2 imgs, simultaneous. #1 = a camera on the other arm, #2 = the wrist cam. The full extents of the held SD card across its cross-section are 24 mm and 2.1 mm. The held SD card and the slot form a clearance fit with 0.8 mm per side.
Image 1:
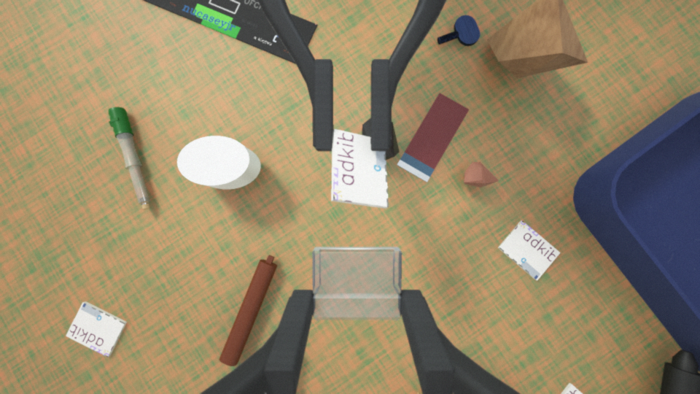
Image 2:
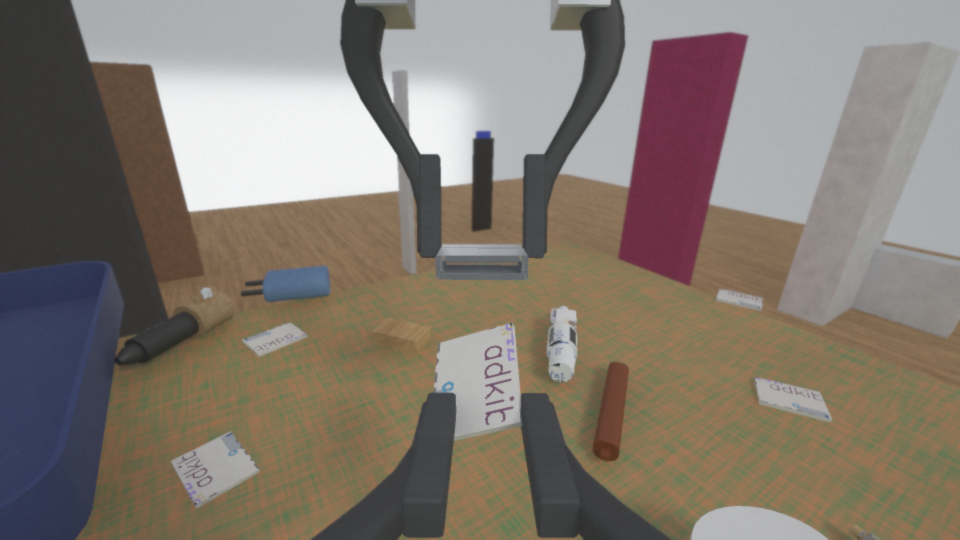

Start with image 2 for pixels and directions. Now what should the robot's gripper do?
Tilt the held SD card's rear end 27° nearer to the camera, pivoting on its leading end. Roll it 22° clockwise, as seen from its rear end. Move the held SD card 1 mm to the right and 18 mm nearer to the camera. Then push it straight in.
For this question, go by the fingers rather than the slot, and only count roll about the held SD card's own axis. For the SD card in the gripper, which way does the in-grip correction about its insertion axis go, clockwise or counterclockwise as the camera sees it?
clockwise
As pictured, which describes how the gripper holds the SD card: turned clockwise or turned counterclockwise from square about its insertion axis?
It's held turned counterclockwise from square.
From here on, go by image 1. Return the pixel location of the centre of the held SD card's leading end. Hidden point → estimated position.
(360, 204)
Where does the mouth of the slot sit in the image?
(356, 249)
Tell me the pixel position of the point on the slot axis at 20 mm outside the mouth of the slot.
(357, 192)
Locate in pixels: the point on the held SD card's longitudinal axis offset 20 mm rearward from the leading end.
(359, 160)
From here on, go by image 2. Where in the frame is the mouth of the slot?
(481, 267)
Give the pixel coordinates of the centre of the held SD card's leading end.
(475, 334)
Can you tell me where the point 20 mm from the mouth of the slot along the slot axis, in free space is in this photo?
(481, 283)
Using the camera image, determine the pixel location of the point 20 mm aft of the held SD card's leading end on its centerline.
(475, 391)
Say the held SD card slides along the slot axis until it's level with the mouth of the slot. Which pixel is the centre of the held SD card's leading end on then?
(476, 319)
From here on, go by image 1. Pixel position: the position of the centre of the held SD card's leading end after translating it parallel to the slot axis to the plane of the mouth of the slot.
(360, 238)
